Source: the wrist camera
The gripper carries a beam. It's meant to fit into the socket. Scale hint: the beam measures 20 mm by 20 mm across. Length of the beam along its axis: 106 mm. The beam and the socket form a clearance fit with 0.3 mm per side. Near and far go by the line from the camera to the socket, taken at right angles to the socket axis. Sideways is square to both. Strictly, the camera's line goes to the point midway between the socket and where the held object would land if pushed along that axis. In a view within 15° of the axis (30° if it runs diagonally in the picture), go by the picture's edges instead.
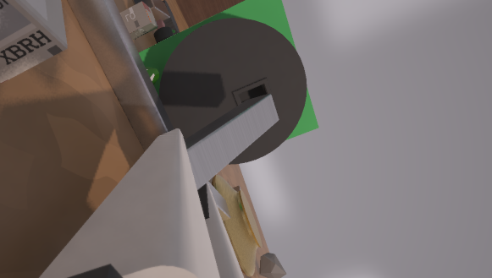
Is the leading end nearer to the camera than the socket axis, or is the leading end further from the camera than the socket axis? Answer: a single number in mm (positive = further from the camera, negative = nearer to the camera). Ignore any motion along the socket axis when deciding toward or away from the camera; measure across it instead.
-2

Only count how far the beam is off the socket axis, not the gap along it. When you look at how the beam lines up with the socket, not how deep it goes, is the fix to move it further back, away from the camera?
Yes

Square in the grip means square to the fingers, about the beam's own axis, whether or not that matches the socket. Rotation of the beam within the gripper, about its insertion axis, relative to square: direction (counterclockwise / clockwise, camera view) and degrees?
counterclockwise, 7°

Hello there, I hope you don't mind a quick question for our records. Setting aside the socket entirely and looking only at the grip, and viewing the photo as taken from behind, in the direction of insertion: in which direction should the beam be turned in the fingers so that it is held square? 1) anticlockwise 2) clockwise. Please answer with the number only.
2

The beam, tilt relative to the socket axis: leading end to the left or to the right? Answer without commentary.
right

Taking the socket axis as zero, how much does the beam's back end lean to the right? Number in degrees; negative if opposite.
-30

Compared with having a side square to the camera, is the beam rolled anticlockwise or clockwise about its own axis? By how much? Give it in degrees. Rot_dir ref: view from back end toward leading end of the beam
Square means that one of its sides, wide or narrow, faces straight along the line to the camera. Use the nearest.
20° clockwise

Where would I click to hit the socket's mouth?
[255, 101]

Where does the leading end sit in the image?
[262, 110]

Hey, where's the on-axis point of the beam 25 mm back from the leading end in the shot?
[245, 122]

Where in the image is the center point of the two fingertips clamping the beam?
[184, 162]

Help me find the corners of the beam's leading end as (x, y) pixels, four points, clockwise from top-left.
[245, 100], [270, 93], [279, 120], [254, 126]

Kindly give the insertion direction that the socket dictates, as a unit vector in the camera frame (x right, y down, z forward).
[0.06, -0.44, 0.90]

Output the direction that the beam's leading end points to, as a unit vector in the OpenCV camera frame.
[0.59, -0.44, 0.68]

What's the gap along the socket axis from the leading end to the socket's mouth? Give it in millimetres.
Unclear at this size: about 28 to 56 mm. A closer look would help.

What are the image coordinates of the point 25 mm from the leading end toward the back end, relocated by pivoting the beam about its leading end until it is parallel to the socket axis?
[268, 121]

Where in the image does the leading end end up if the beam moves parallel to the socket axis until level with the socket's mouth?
[255, 98]
